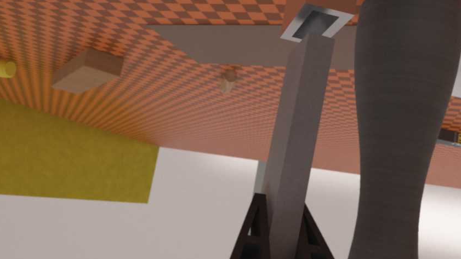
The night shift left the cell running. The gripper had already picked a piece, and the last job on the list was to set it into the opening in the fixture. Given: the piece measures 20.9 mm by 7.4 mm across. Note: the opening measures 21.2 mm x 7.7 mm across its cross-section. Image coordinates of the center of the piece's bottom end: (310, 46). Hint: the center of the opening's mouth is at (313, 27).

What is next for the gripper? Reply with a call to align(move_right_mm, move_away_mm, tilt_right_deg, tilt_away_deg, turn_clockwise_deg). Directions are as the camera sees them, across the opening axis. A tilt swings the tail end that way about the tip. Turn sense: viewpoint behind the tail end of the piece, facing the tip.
align(0.1, 0.0, 2, -1, 0)
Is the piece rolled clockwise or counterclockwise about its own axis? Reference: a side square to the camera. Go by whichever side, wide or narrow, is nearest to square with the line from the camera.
Clockwise
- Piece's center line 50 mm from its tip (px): (276, 217)
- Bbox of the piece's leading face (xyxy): [288, 31, 335, 59]
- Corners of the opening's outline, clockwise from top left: (312, 10), (339, 16), (314, 42), (291, 36)
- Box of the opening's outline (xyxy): [291, 10, 339, 42]
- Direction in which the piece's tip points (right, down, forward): [0.20, -0.97, 0.16]
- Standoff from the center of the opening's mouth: 6.1 mm
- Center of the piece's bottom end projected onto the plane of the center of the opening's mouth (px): (313, 27)
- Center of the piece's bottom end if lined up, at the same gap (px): (310, 47)
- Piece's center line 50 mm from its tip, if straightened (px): (284, 219)
